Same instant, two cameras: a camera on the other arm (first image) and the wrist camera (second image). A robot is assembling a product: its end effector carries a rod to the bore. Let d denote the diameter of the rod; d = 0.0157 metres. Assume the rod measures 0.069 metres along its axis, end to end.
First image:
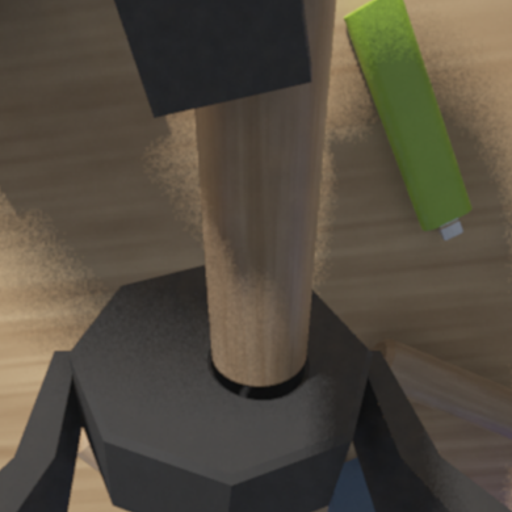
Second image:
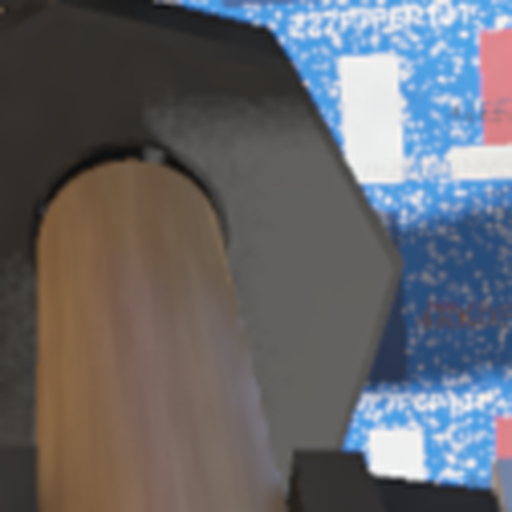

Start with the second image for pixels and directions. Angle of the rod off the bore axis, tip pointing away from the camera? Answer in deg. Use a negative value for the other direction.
-5.6

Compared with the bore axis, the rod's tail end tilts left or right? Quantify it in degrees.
0.0°
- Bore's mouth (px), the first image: (258, 362)
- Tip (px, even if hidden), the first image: (258, 359)
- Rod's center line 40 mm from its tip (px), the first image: (259, 131)
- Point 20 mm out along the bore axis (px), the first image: (272, 267)
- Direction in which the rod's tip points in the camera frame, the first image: [0.10, 0.71, 0.70]
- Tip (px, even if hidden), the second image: (128, 241)
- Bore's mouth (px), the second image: (128, 239)
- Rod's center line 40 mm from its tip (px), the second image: (152, 453)
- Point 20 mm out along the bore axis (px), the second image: (136, 307)
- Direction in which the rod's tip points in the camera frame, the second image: [0.00, -0.49, 0.87]
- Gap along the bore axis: 1 mm
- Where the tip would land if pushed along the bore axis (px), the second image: (128, 239)
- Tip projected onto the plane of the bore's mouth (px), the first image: (258, 362)

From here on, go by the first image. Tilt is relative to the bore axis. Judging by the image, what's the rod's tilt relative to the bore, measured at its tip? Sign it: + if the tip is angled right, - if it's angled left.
5.6°
